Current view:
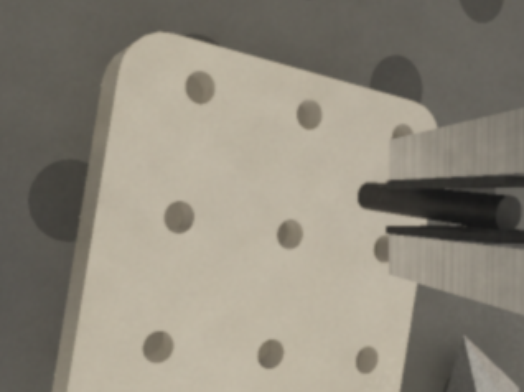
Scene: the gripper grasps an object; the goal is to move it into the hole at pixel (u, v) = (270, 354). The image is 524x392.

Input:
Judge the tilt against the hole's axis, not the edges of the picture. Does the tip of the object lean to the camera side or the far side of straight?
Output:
It leans to the camera side, by 2.5°.

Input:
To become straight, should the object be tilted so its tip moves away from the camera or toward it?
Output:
It should be tilted so its tip moves away from the camera.

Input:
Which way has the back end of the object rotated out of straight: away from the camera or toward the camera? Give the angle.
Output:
Away from the camera, 2.5°

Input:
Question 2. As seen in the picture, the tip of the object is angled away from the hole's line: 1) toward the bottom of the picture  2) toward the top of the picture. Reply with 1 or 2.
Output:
2

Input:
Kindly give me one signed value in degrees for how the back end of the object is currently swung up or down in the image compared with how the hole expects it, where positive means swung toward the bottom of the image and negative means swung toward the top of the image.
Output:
+2.2°

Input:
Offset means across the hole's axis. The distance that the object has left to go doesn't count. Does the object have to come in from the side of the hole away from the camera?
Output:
Yes

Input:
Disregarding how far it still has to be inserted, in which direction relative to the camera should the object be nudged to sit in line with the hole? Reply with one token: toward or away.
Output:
toward

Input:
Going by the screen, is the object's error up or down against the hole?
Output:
The error is up on the screen.

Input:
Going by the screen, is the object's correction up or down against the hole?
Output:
The correction is down on the screen.
